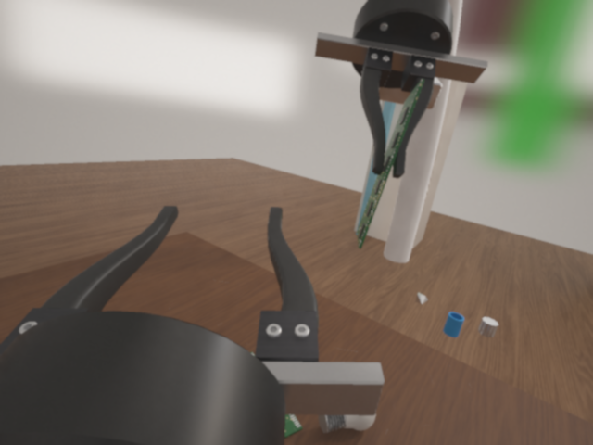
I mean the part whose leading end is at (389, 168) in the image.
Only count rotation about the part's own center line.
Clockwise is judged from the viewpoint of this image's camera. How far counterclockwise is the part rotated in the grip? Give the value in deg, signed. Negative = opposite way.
-8
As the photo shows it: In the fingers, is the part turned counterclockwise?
No
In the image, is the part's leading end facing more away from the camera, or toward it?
Toward
